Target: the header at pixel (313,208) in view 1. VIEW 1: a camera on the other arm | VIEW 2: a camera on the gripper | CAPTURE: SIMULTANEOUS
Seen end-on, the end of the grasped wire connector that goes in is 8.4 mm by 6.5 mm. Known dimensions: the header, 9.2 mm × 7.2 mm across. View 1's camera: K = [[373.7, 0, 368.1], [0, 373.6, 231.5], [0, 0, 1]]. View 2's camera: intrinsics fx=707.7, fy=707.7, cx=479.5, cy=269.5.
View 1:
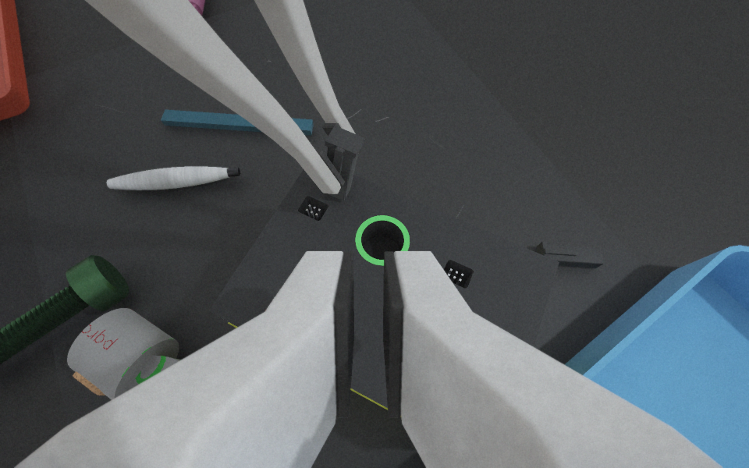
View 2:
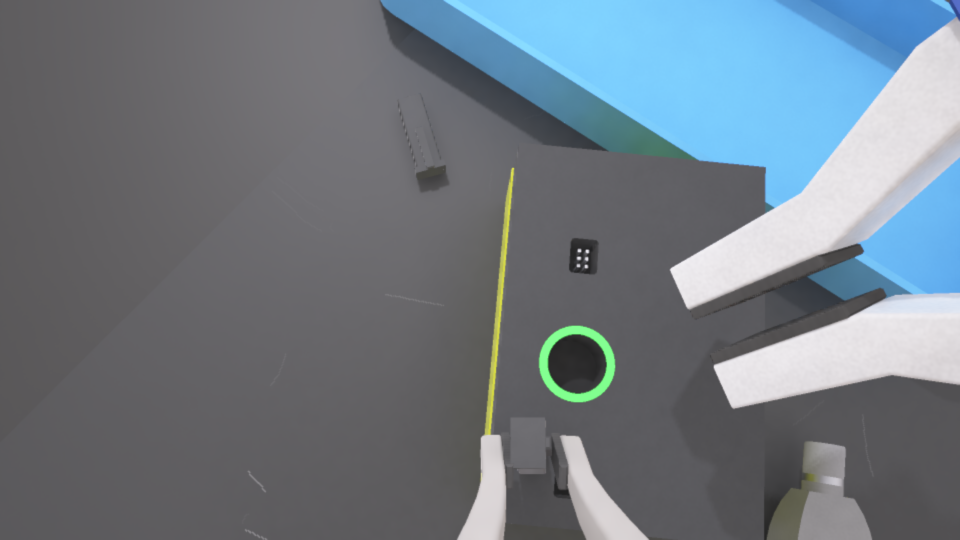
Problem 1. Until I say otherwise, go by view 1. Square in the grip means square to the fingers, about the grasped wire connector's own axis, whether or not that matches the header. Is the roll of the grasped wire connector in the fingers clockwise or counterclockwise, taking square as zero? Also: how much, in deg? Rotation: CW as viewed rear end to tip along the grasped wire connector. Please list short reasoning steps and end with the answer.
Across its tip, its midline runs from (325, 185) to (347, 194)
Square in the fingers, that would run from (325, 185) to (347, 194)
So it's rolled about 0°
=> 0°

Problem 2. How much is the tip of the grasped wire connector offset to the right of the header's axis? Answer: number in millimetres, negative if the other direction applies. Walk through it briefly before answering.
Tip at (336, 190), header at (313, 208)
Gap along the axis ≈ 1.5 mm
Pushed straight in, it lands at (337, 192)
Its miss has a component of 26.5 px right
Scale that way ≈ 2.79 px/mm
Offset = 26.5 / 2.79 = 9.5 mm
=> 9.5

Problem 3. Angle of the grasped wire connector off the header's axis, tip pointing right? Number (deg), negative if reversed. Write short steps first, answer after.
Tip at (336, 190)
20 mm back along its center line: (342, 154)
If it were straight, that would be at (331, 157)
The difference has a component of 11.4 px right
At about 3.2 px/mm, that's 11.4 / 3.2 = 3.6 mm
Its rear end leans asin(3.6 / 20) = 10° that way, so its tip points left
=> -10

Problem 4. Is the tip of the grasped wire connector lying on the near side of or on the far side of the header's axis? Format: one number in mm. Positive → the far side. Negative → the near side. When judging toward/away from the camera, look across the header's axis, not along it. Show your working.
Tip at (336, 190), header at (313, 208)
Gap along the axis ≈ 1.5 mm
Pushed straight in, it lands at (337, 192)
Its miss has a component of 10.8 px to the far side
Scale that way ≈ 2.43 px/mm
Offset = 10.8 / 2.43 = 4.4 mm
=> 4.4

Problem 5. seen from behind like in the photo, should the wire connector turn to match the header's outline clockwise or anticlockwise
clockwise

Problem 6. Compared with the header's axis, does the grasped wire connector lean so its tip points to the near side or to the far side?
near side

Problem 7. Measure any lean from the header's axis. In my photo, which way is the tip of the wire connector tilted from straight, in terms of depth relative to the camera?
Toward the camera
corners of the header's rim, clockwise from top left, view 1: (307, 195), (329, 205), (319, 221), (296, 211)
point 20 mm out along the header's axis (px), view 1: (304, 177)
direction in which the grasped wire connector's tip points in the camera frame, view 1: [-0.17, 0.47, 0.87]
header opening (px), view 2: (569, 478)
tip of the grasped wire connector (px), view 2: (532, 455)
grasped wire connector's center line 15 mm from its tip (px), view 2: (530, 448)
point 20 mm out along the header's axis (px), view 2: (584, 485)
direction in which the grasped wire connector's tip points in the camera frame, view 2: [0.10, 0.34, 0.93]
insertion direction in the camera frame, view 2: [-0.03, 0.22, 0.98]
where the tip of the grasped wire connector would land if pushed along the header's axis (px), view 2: (531, 455)

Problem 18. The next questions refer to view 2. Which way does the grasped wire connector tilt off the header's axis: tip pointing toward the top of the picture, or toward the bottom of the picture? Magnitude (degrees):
7° down

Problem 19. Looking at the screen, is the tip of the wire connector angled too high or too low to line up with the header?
Too low

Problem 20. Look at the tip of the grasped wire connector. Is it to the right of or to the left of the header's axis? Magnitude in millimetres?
9.0 mm left

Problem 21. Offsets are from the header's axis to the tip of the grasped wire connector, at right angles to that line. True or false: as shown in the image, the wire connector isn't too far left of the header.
False
